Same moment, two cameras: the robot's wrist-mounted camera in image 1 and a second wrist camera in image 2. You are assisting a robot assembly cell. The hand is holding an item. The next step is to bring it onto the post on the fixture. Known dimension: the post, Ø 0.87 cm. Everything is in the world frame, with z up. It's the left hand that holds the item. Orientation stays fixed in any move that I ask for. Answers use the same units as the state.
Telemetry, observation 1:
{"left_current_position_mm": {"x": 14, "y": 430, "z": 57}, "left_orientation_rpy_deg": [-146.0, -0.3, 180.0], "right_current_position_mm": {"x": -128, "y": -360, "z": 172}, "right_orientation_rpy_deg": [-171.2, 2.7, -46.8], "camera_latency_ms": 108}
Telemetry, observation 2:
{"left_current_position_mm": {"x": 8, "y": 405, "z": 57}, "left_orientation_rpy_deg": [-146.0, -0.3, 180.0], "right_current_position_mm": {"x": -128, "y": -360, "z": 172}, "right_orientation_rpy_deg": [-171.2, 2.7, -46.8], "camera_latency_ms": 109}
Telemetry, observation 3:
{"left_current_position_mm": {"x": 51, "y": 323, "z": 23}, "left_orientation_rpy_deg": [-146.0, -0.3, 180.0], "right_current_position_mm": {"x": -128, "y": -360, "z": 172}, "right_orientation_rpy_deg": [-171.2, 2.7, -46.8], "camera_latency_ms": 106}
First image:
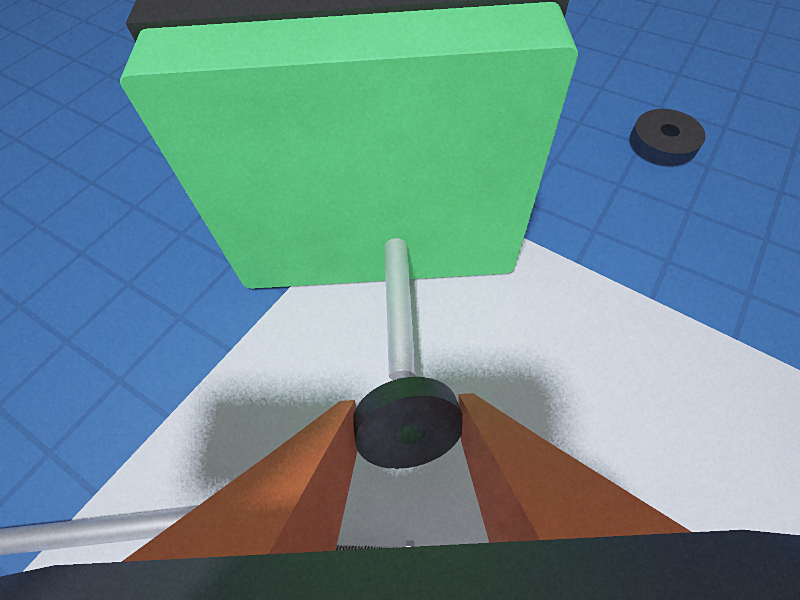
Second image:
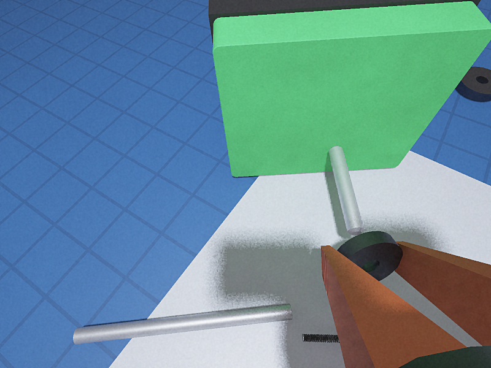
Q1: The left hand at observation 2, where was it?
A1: {"x": 8, "y": 405, "z": 57}
